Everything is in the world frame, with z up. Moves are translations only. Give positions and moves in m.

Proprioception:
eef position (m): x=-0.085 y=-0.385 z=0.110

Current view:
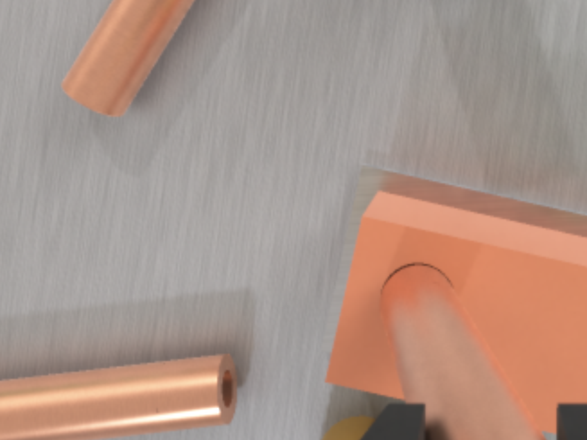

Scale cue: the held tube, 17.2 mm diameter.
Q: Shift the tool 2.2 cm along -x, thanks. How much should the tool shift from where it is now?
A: x=-0.022 y=0.000 z=0.000
